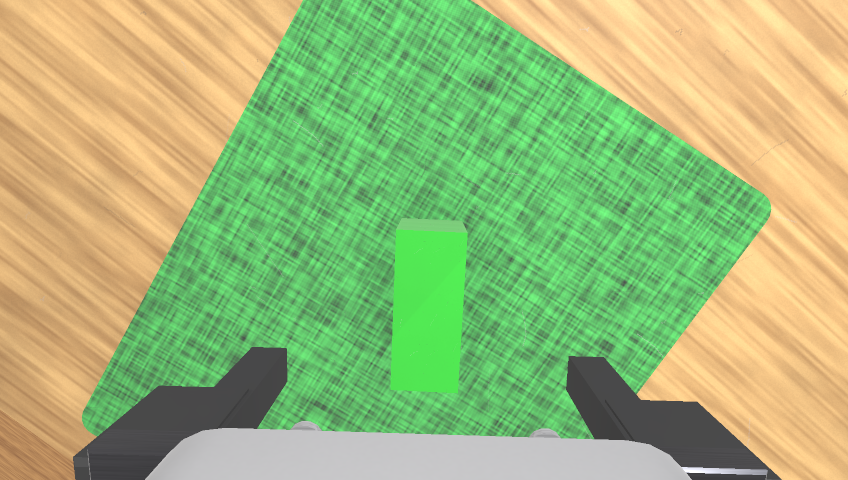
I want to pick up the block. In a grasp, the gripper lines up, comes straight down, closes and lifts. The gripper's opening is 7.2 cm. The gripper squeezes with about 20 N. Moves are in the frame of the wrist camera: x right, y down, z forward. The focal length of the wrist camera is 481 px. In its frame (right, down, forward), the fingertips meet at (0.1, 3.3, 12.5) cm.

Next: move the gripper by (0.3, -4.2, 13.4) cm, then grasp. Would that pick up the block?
Yes

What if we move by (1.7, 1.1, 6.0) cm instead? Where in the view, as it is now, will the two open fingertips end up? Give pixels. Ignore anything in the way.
(376, 350) and (563, 355)

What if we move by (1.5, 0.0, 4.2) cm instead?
(364, 332) and (572, 337)

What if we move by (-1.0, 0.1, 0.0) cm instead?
(251, 367) and (528, 375)

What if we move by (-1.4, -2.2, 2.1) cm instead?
(263, 274) and (500, 280)

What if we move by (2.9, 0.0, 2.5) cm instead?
(405, 342) and (636, 348)

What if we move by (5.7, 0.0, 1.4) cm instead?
(497, 350) and (748, 357)

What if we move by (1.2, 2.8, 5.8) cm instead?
(362, 397) and (550, 403)

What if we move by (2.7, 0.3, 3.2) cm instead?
(397, 347) and (618, 353)
